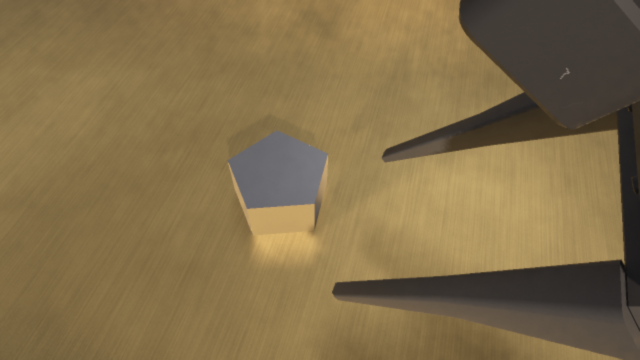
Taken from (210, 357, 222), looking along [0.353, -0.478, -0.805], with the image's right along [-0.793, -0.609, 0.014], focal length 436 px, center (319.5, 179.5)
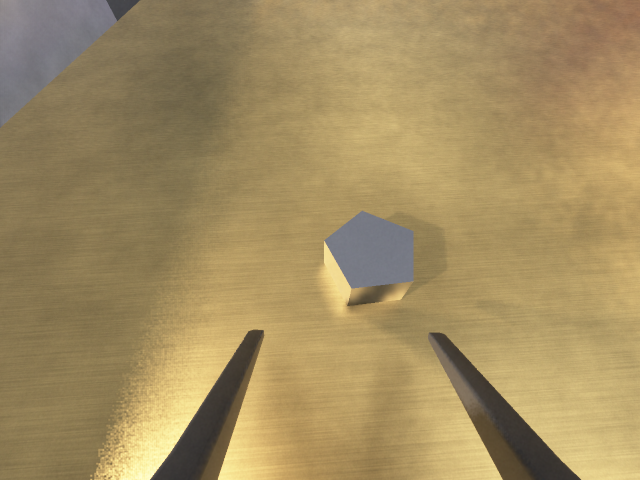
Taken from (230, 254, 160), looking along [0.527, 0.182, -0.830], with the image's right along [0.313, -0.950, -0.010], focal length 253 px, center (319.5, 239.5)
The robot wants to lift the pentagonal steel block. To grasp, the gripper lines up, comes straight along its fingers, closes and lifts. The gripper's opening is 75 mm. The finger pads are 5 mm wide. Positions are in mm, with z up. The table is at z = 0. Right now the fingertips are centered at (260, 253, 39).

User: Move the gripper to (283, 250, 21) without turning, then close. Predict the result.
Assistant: The fingers miss it, and close on air.
